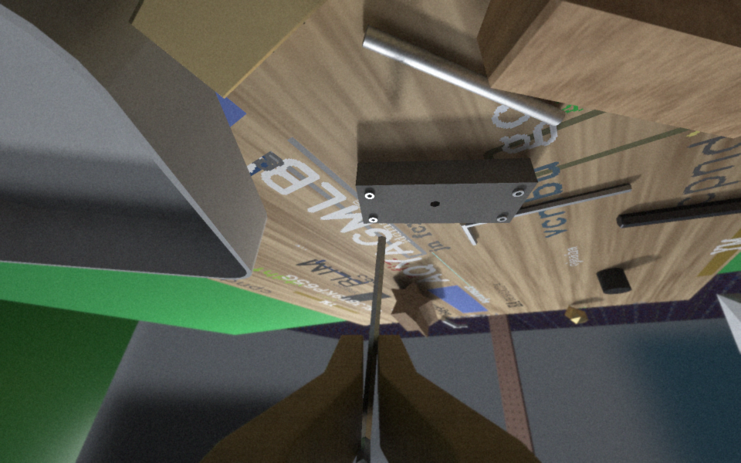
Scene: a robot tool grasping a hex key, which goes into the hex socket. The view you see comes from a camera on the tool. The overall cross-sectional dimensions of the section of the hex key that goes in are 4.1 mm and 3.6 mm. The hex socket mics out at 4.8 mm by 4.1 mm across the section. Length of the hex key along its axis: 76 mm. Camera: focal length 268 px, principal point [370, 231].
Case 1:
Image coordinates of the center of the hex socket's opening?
[435, 204]
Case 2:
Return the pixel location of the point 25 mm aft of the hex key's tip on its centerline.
[377, 293]
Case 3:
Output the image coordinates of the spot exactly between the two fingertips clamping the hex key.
[370, 364]
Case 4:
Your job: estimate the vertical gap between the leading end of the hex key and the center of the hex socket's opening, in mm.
14.8
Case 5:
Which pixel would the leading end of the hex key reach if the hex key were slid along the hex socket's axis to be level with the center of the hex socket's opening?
[382, 210]
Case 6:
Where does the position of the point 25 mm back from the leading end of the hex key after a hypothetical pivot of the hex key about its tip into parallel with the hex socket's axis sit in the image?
[380, 292]
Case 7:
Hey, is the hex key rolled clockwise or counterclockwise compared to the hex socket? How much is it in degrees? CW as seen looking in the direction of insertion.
Hard to tell from this view: probably between 29.0 deg clockwise and 15.0 deg counterclockwise. A closer look or another angle would help.
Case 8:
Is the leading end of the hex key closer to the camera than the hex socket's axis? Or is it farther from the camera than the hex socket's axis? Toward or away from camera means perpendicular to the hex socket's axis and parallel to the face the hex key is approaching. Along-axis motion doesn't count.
farther
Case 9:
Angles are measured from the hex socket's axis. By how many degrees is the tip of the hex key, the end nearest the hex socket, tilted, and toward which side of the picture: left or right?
3.1° to the right
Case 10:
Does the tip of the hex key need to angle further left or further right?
Further left
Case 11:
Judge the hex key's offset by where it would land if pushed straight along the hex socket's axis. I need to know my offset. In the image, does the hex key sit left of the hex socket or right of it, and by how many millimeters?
Left of it, 23.9 mm
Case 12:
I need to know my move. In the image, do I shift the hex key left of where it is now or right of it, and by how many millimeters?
Right of it, 23.9 mm
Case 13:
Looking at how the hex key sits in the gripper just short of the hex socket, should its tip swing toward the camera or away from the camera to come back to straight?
Its tip should swing 1.8° away from the camera.
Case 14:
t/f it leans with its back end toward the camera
false
